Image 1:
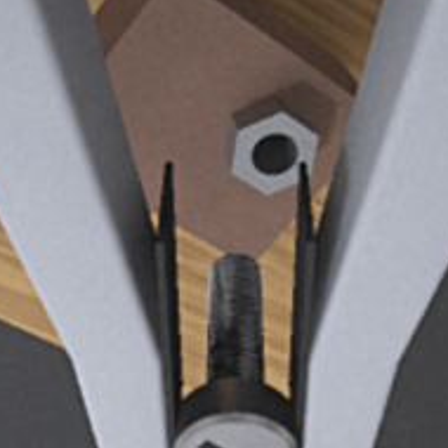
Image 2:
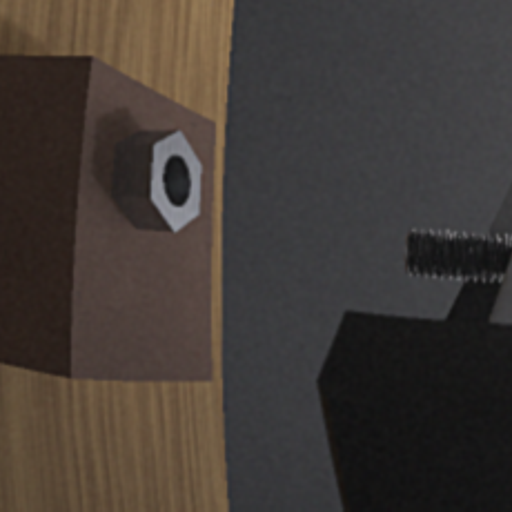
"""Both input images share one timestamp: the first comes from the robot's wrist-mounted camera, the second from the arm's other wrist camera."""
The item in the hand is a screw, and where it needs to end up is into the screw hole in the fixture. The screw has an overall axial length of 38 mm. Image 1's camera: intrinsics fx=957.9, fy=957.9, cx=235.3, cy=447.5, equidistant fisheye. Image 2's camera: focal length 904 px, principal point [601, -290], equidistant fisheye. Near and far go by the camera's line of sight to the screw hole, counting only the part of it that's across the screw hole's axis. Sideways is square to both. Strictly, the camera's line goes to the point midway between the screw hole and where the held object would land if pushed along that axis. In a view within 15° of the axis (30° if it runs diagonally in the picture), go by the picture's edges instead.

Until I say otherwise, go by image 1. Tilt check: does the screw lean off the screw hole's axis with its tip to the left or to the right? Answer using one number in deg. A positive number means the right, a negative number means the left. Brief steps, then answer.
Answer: Tip at [235, 272]
30 mm back along its center line: [235, 414]
If it were straight, that would be at [275, 404]
The difference has a component of 41.0 px to the left
At about 7.89 px/mm, that's 41.0 / 7.89 = 5.2 mm
Its rear end leans asin(5.2 / 30) = 10° that way, so its tip points to the right
=> 10
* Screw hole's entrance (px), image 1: [274, 154]
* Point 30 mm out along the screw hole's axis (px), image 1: [313, 240]
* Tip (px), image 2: [409, 252]
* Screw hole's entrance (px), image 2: [177, 180]
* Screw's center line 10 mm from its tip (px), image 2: [474, 256]
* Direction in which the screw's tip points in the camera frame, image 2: [-1.00, -0.01, -0.01]
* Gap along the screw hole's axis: 36.4 mm
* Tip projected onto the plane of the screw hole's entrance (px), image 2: [201, 249]
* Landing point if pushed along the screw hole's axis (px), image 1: [201, 161]

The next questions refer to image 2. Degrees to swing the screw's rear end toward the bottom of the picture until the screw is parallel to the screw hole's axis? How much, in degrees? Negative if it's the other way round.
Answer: -7

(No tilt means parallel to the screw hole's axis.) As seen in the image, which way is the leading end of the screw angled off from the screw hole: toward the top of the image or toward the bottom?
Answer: top

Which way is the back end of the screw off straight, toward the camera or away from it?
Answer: Away from the camera, by 7°.

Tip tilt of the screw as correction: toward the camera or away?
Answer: As correction, the tip should be tilted 7° away from the camera.
